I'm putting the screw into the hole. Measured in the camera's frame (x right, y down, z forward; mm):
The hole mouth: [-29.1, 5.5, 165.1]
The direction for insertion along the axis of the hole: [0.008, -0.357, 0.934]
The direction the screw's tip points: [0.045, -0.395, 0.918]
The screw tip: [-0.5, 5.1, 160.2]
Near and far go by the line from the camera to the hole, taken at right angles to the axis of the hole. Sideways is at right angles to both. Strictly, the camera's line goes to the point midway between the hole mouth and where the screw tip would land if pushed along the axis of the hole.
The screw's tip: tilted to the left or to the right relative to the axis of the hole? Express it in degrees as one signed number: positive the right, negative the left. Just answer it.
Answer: 1
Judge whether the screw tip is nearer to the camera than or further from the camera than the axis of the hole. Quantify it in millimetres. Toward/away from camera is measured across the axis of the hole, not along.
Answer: 9.2 mm nearer
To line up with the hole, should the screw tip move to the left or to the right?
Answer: Left
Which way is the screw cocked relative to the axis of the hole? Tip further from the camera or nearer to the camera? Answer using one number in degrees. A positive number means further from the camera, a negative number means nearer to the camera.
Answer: -3
